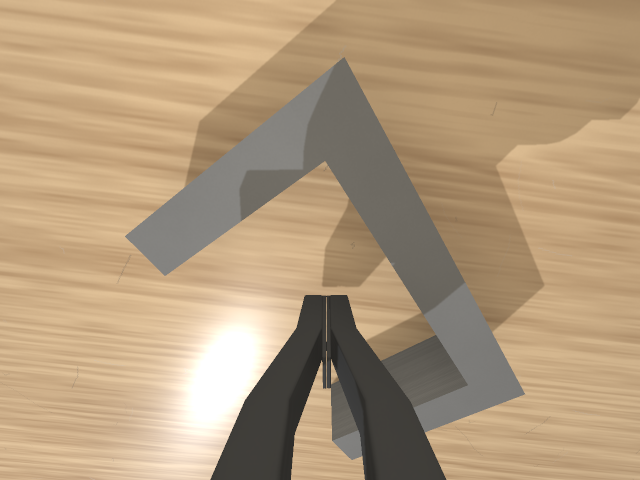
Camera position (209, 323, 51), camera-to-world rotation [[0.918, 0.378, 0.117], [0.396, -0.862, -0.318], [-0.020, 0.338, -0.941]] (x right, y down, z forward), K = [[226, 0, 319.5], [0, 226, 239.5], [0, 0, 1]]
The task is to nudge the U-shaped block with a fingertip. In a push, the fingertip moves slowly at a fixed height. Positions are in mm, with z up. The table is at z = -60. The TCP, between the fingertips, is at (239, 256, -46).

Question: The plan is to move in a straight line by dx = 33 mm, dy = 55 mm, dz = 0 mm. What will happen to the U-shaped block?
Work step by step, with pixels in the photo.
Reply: The push goes from (326, 310) to (442, 243).
In the photo, it goes mostly right.
The center of mass is at (372, 287).
The push's line passes through the center of mass.
Pushing right, through the center of mass, slides it with almost no turn.
Answer: It slides along with almost no turn.
